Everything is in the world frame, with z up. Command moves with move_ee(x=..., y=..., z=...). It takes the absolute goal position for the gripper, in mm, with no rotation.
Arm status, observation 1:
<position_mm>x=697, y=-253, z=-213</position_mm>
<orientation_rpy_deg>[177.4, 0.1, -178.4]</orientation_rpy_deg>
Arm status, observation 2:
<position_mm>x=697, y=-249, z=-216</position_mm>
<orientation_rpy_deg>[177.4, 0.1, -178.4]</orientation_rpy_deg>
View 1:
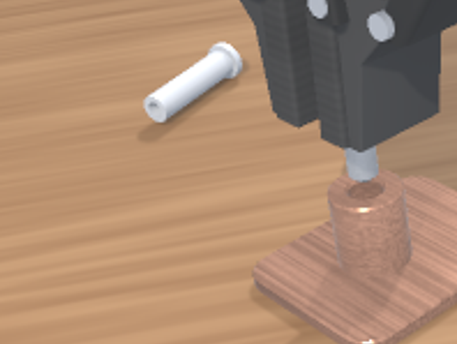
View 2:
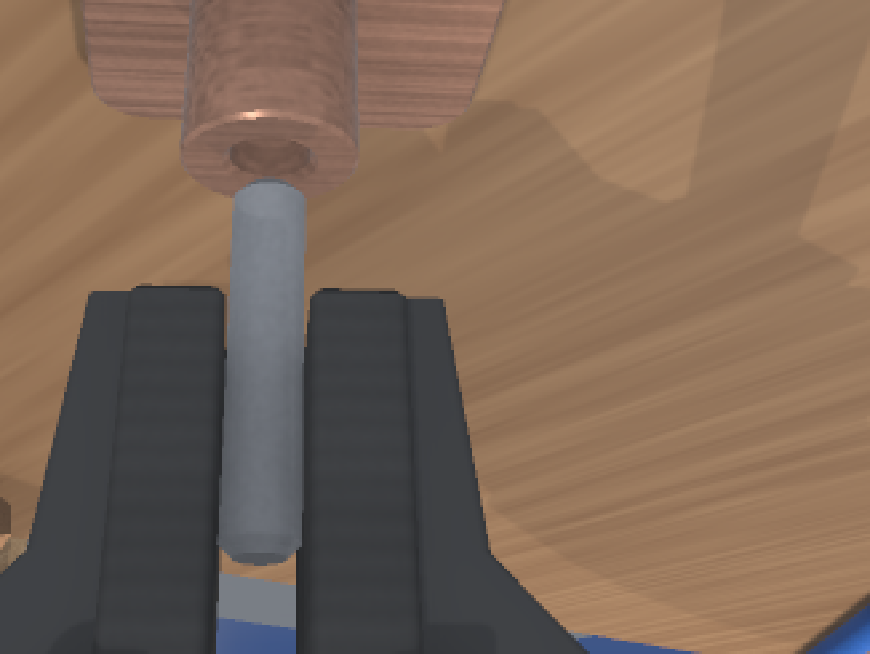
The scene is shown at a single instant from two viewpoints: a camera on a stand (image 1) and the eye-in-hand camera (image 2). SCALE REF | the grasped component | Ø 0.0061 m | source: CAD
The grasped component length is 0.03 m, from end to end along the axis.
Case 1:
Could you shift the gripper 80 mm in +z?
move_ee(x=697, y=-249, z=-136)
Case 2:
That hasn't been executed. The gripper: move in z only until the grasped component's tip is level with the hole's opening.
move_ee(x=697, y=-249, z=-219)
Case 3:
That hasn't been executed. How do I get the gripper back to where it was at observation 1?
move_ee(x=697, y=-253, z=-213)
